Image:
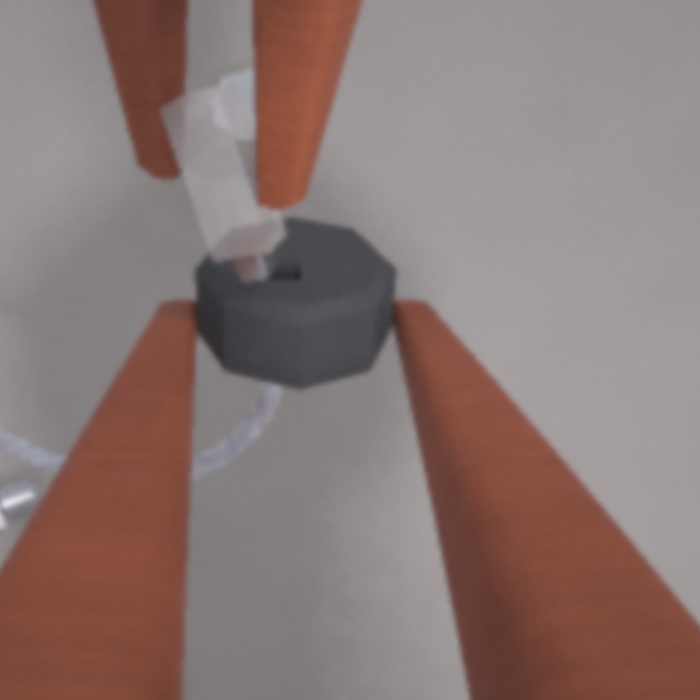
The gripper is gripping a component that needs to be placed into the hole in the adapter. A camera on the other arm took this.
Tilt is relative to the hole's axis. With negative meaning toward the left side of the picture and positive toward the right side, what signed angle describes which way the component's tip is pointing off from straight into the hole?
+18°
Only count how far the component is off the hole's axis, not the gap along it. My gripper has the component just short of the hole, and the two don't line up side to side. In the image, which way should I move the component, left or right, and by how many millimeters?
Right, 4 mm
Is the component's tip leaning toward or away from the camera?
It's leaning toward the camera.
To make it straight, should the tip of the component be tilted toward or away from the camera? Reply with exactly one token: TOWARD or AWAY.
AWAY
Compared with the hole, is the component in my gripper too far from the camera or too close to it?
It's too close to the camera.
